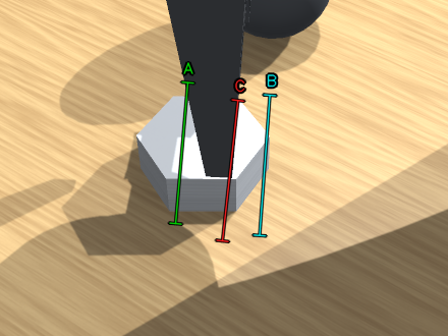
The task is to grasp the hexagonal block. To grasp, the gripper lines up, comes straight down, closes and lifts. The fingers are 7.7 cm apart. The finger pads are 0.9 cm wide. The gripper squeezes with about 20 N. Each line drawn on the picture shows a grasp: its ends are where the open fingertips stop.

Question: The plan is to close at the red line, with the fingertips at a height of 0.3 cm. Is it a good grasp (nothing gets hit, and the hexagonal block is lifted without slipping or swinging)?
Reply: Yes
